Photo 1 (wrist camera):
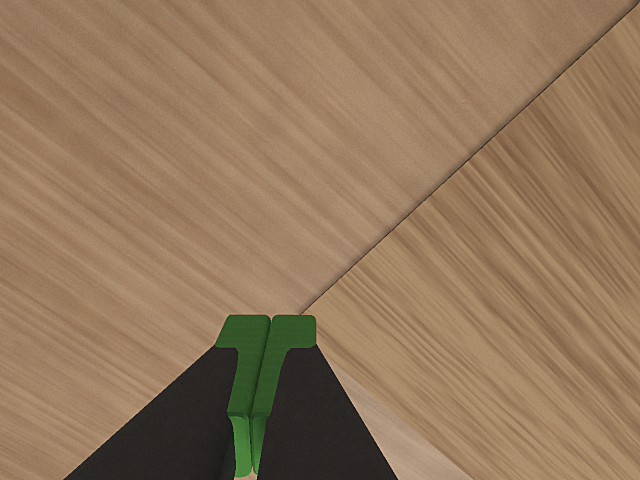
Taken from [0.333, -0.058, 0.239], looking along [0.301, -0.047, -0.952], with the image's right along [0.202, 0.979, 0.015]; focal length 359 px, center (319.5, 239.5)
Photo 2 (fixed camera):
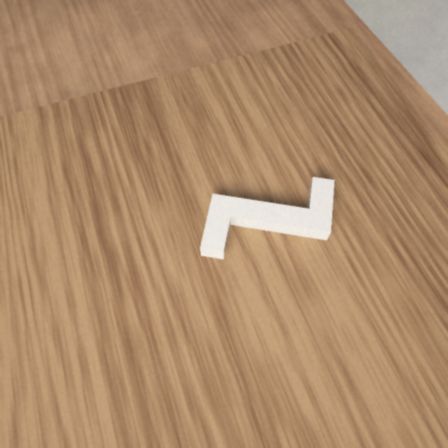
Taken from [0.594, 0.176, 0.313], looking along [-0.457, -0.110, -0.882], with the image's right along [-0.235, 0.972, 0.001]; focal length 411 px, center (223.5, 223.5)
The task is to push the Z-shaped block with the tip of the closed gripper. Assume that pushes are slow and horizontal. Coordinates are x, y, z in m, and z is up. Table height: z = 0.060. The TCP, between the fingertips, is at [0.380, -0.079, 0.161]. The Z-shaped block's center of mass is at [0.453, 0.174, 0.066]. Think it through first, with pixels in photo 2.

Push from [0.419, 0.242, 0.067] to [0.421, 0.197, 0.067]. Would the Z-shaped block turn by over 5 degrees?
Center of mass: [269, 216]
Path: [373, 194] to [309, 185]
Looking along the push, its line passes 0.030 m right of the center of mass.
Pushing on the right turns it counterclockwise.
Answer: Yes
